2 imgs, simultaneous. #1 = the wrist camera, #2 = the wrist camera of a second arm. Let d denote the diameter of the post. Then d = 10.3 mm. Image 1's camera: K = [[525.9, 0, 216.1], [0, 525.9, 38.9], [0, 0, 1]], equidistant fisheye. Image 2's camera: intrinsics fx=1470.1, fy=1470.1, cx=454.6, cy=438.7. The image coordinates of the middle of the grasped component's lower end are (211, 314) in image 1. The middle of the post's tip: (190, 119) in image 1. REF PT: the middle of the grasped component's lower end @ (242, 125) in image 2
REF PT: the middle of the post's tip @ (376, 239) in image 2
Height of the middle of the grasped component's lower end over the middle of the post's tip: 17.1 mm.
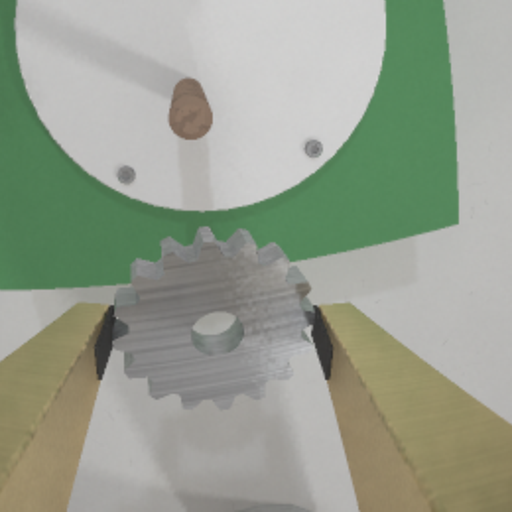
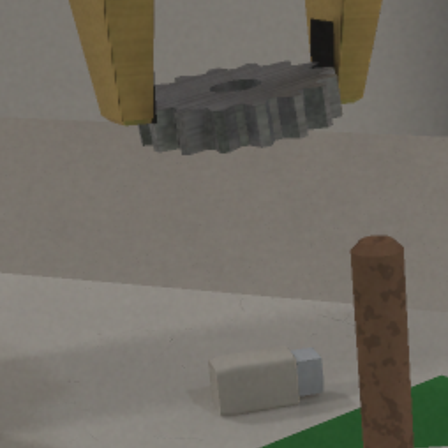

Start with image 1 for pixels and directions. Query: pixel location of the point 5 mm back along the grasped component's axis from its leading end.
(215, 326)

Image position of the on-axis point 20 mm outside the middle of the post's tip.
(192, 134)

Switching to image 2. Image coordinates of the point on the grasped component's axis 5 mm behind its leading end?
(238, 101)

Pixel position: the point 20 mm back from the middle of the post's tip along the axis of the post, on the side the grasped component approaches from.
(370, 136)

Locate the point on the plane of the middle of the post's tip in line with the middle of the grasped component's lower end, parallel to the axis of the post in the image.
(249, 206)

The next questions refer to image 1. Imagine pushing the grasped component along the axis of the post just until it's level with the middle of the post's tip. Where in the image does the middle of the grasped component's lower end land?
(208, 280)

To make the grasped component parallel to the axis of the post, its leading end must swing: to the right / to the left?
Right

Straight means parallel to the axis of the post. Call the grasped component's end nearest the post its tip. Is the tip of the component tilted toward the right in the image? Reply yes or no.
no

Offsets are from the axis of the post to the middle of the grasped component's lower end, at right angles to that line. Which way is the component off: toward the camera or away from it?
Away from the camera, 40.6 mm.

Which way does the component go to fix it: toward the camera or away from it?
Toward the camera, 40.6 mm.

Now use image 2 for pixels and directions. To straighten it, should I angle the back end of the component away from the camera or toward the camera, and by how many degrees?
Away from the camera, 2 degrees

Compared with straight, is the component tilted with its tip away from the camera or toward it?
It's tilted with its tip away from the camera.
